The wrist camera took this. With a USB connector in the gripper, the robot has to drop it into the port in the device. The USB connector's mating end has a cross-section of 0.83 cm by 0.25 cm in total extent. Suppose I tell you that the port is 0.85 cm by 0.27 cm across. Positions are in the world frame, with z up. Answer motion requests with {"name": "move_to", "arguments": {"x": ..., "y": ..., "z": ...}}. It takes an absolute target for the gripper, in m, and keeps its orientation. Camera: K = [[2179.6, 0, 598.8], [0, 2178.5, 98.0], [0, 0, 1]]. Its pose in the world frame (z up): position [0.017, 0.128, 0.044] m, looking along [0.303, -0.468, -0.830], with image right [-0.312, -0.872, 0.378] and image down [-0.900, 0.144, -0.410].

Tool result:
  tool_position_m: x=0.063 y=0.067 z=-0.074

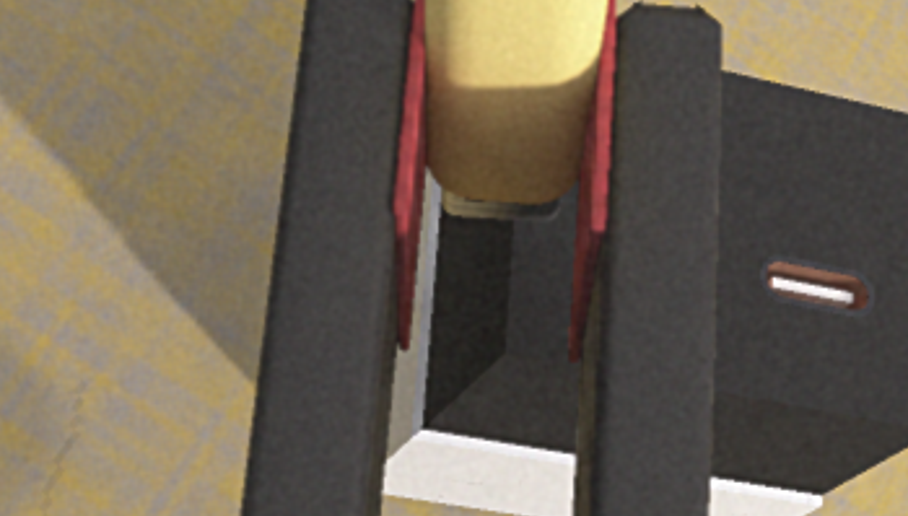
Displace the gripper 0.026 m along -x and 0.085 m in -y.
{"name": "move_to", "arguments": {"x": 0.037, "y": -0.018, "z": -0.074}}
